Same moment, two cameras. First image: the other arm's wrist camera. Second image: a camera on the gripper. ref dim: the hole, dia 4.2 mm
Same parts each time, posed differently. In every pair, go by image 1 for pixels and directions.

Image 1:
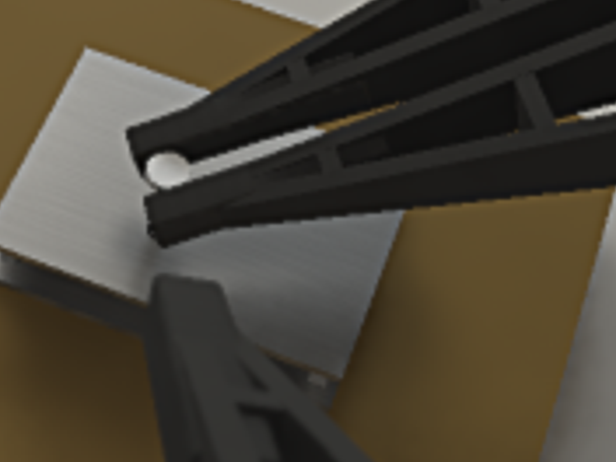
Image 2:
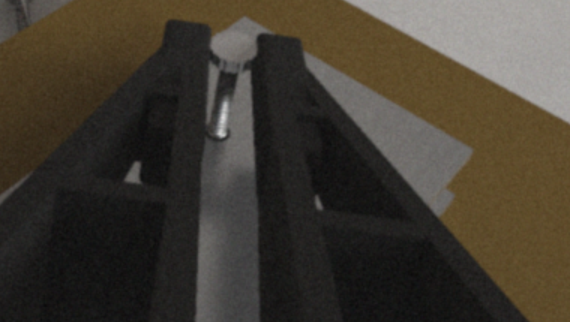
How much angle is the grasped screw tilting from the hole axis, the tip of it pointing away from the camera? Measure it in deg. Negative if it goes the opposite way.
0

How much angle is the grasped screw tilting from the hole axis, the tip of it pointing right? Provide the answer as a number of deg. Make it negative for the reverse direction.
0

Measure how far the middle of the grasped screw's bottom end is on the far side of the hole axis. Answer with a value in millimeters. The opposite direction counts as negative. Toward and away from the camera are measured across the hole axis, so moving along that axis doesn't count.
0
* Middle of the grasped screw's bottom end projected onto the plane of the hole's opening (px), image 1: [158, 230]

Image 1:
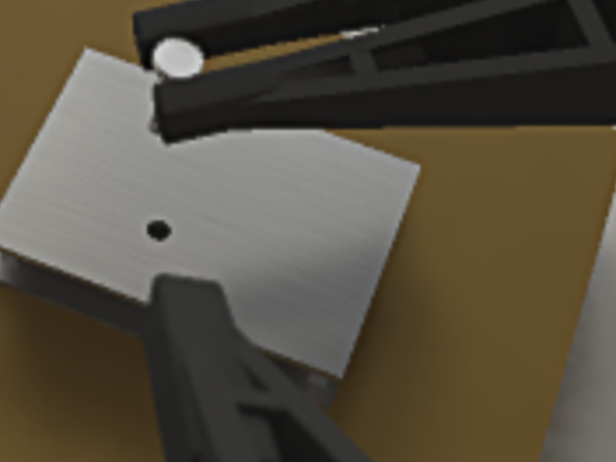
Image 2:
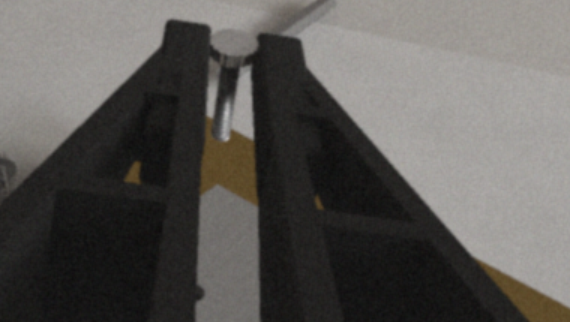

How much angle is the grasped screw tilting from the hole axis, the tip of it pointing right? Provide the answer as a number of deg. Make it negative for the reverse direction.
-5

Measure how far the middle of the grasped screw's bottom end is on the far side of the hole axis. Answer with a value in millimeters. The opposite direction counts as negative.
-1
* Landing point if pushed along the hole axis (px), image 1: [141, 232]

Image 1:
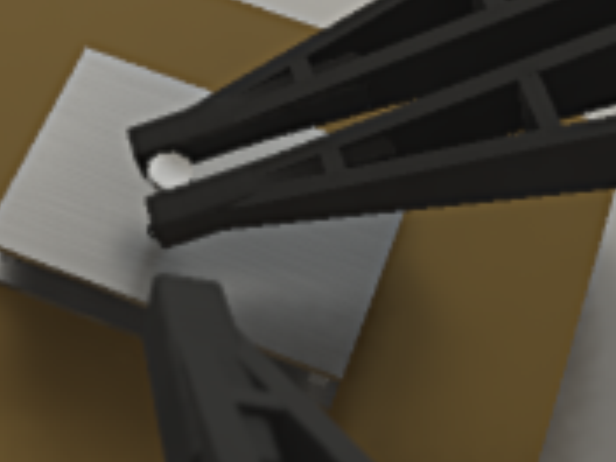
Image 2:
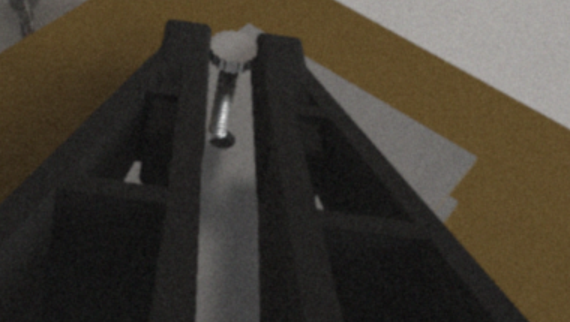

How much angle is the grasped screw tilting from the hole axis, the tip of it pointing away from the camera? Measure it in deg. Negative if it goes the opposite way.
0

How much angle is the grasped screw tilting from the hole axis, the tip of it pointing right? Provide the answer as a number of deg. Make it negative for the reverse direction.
0

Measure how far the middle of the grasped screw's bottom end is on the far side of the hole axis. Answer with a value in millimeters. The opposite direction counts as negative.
-1
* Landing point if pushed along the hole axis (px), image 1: [159, 235]
